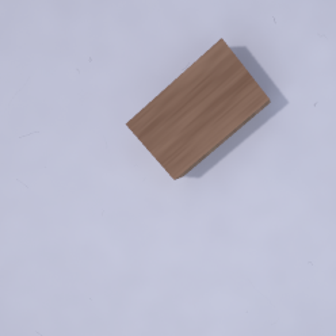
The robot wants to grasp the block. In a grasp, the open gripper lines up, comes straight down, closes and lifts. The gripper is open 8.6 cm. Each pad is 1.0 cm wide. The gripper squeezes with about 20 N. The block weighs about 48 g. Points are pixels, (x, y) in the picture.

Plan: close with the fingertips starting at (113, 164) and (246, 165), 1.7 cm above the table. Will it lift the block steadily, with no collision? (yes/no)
no
